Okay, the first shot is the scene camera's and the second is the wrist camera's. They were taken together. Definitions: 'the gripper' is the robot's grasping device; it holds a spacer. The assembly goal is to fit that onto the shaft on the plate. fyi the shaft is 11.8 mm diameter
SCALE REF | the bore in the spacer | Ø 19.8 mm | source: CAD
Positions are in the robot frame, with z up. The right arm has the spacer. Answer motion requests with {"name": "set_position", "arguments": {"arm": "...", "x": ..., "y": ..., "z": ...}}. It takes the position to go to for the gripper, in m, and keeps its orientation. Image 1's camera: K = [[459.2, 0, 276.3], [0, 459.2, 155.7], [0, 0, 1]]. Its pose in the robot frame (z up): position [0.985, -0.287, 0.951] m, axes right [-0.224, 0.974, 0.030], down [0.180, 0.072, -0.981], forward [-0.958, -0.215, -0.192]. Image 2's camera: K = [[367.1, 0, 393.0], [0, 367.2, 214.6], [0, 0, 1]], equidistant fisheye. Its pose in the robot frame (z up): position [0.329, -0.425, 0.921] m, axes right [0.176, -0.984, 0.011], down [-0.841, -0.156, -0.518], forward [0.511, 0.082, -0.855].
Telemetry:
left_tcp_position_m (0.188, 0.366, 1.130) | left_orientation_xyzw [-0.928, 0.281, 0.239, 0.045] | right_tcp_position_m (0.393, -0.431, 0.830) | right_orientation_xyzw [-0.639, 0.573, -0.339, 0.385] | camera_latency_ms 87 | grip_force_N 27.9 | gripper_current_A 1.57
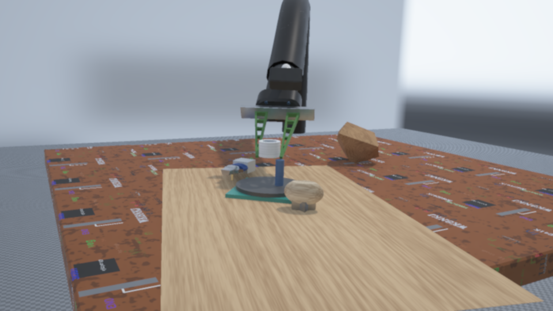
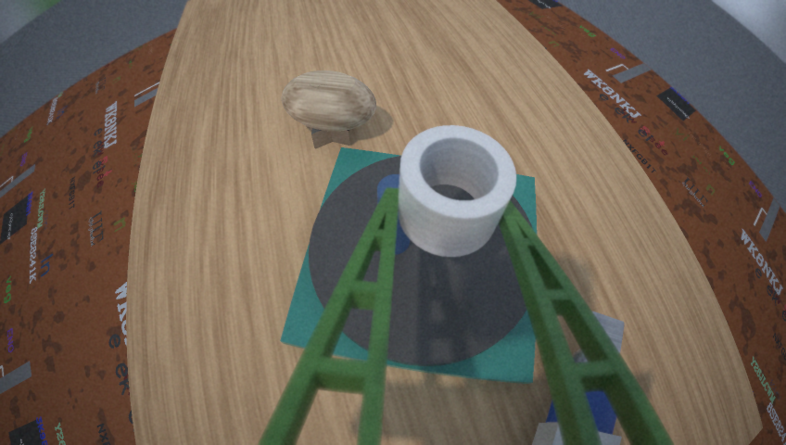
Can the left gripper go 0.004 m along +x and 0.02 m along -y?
{"name": "set_position", "arguments": {"arm": "left", "x": 0.192, "y": 0.346, "z": 1.130}}
